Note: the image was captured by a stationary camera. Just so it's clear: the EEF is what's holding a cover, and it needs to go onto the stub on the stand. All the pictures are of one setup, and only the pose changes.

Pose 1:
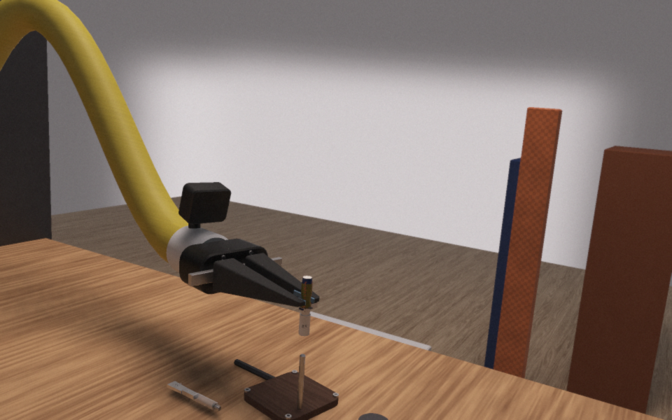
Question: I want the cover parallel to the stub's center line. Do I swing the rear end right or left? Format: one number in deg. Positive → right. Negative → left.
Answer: 0
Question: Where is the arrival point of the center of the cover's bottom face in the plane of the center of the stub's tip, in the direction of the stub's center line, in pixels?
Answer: (302,354)

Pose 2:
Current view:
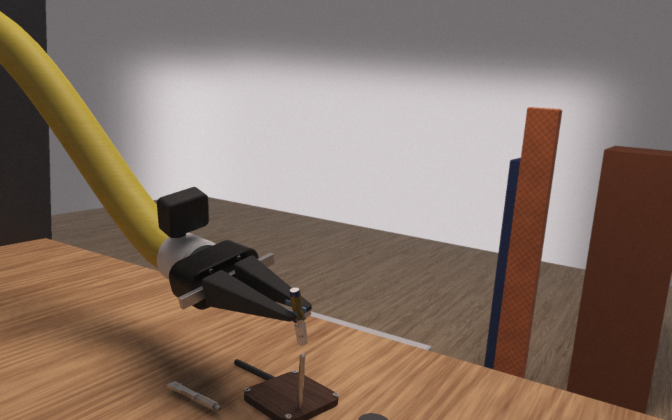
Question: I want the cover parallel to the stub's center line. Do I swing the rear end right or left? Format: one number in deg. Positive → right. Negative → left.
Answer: 11
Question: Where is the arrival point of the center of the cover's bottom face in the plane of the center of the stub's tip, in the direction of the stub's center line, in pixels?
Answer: (301,358)

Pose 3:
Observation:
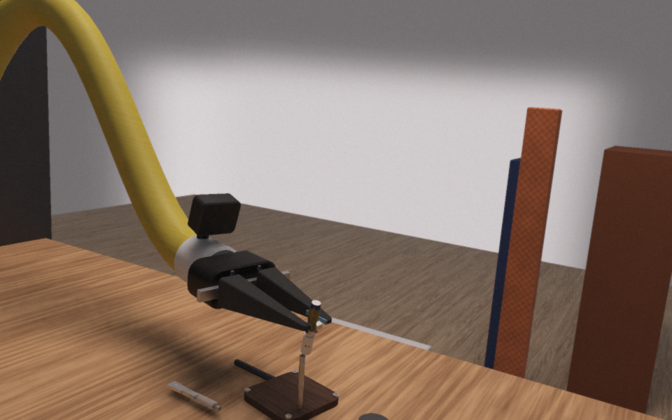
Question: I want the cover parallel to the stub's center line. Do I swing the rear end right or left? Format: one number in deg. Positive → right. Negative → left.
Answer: -7
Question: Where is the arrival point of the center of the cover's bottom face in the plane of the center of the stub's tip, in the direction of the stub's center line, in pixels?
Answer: (305,354)
